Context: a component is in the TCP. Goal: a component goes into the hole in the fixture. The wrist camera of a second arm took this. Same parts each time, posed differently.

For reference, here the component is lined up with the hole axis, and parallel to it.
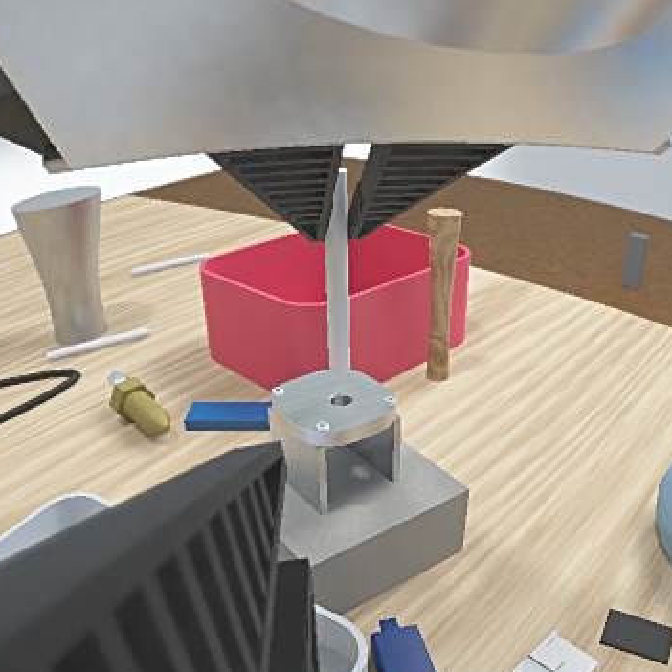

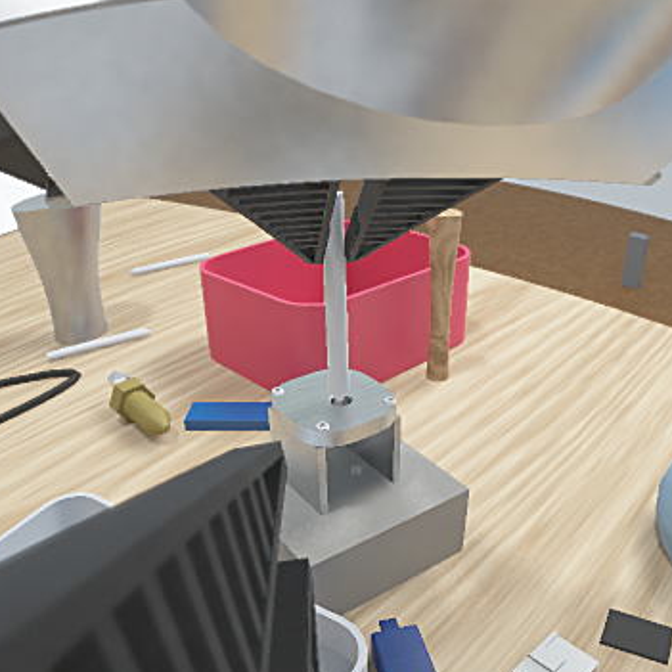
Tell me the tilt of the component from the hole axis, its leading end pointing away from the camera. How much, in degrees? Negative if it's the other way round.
-3.6
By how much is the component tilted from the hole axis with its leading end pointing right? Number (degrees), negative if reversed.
0.7
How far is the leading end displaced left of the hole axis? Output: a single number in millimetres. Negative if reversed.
0.4
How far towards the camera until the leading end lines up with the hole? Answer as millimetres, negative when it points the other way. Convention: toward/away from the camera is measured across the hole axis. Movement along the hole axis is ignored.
-2.1
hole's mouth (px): (340, 399)
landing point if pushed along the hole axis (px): (339, 402)

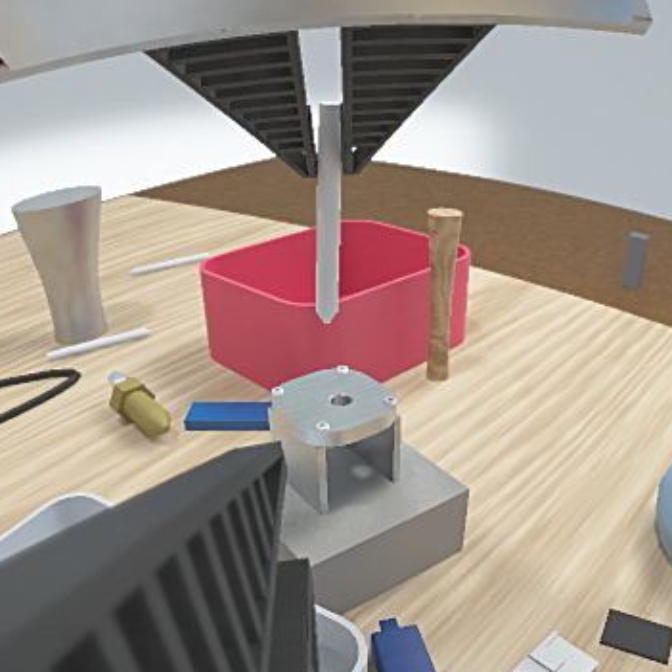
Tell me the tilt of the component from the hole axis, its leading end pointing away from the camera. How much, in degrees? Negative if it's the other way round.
1.7
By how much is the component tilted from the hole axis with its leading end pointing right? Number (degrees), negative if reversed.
-2.7
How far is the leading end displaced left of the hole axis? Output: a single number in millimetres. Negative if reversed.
3.9
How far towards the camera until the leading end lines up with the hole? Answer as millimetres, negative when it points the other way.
-0.1
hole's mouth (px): (340, 399)
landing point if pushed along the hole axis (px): (329, 400)

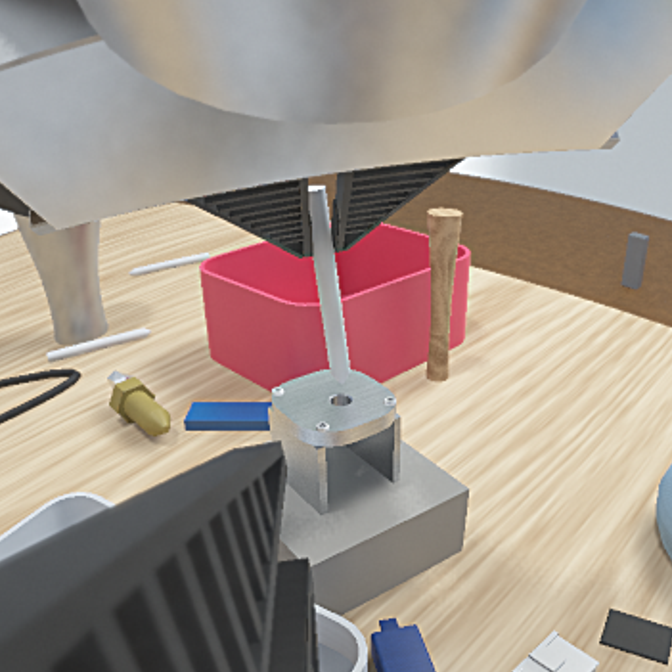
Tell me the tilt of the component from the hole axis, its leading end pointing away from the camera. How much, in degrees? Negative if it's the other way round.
1.0
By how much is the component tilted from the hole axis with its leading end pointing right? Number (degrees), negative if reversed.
5.8
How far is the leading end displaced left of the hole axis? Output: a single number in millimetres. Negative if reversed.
-0.6
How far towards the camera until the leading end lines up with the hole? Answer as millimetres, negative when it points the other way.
9.2
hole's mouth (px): (340, 399)
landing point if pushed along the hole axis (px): (342, 386)

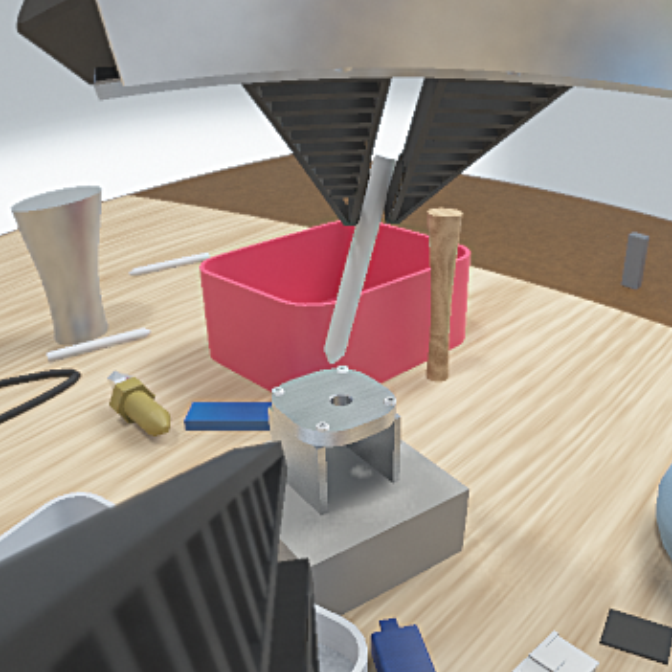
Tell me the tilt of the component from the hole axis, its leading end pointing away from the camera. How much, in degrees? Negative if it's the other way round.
-0.9
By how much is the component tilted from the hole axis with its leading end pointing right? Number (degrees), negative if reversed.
-14.7
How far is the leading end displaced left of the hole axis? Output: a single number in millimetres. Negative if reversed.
2.7
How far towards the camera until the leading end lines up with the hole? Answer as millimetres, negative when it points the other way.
-0.5
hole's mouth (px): (340, 399)
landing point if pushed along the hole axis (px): (332, 400)

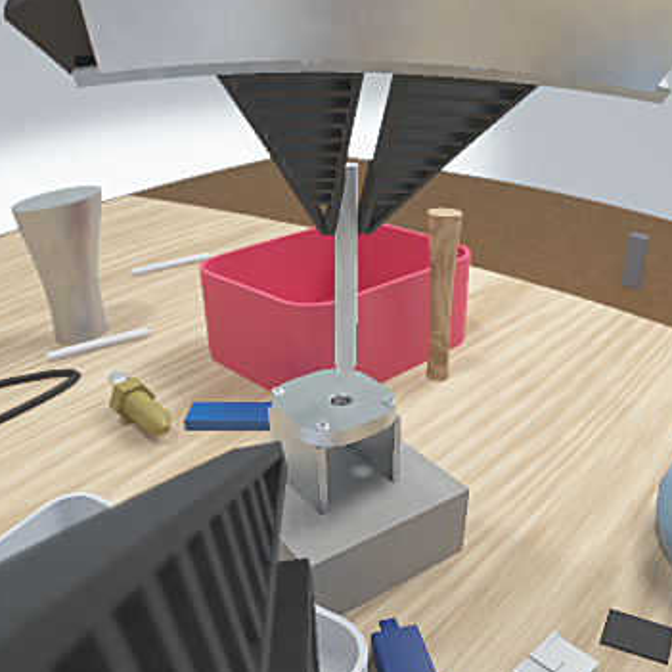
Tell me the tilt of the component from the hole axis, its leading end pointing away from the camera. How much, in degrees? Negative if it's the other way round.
-3.0
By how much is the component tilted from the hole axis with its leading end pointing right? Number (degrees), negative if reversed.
-1.4
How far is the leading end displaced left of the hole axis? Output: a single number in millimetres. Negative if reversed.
-1.9
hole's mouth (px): (340, 399)
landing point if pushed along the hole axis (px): (346, 399)

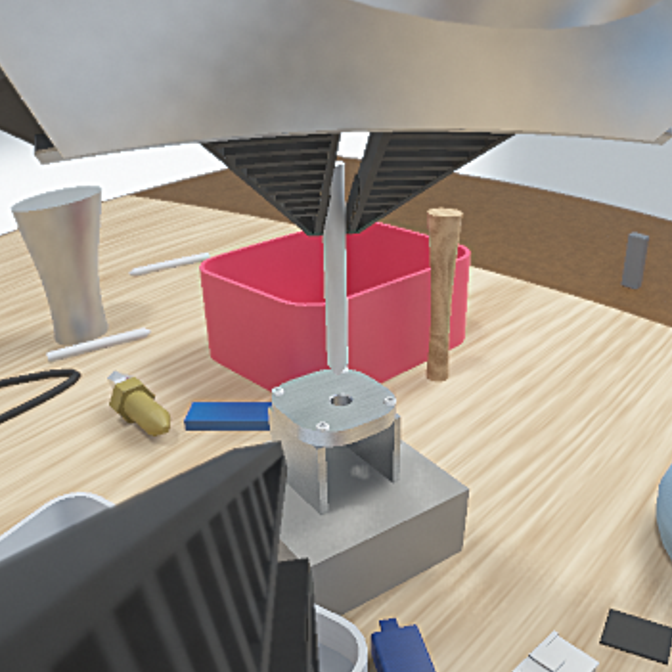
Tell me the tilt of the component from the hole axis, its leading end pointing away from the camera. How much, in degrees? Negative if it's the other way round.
0.0
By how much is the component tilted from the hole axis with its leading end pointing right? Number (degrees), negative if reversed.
0.0
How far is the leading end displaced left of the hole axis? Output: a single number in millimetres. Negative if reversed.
0.6
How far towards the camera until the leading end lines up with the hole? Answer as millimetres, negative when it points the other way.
-1.5
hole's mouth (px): (340, 399)
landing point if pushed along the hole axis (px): (338, 401)

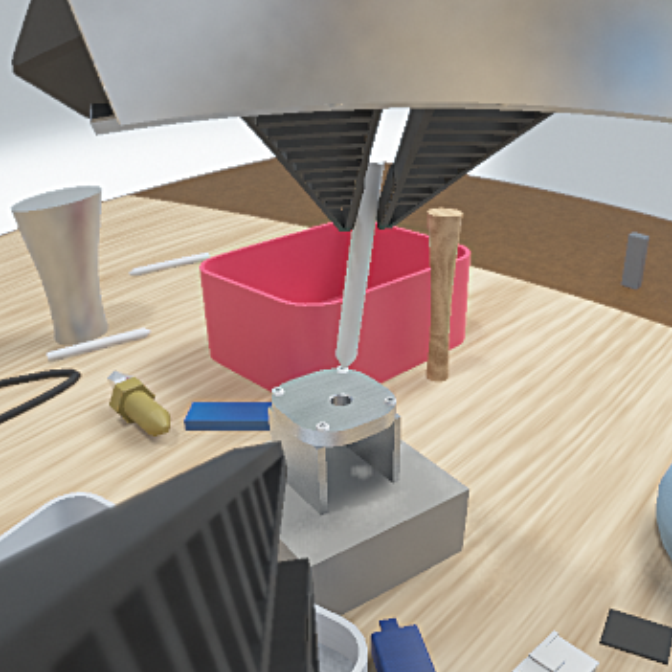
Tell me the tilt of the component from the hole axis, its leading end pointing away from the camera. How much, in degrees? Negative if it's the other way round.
-1.0
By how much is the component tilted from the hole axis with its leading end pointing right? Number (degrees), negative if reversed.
-8.1
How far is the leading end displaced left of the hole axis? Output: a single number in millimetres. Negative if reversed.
-1.6
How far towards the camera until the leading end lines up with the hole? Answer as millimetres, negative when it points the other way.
3.3
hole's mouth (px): (340, 399)
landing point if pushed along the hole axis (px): (345, 394)
